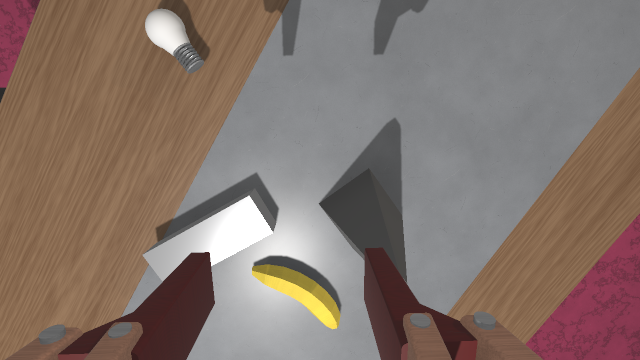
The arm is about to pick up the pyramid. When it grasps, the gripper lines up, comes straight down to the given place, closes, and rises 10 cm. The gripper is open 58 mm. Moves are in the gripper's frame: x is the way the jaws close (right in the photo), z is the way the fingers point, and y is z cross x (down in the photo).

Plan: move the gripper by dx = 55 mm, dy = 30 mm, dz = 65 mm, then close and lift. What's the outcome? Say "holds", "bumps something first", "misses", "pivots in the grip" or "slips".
holds

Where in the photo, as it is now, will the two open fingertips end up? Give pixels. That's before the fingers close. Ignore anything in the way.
[341, 263] and [434, 261]

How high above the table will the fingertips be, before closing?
108 mm
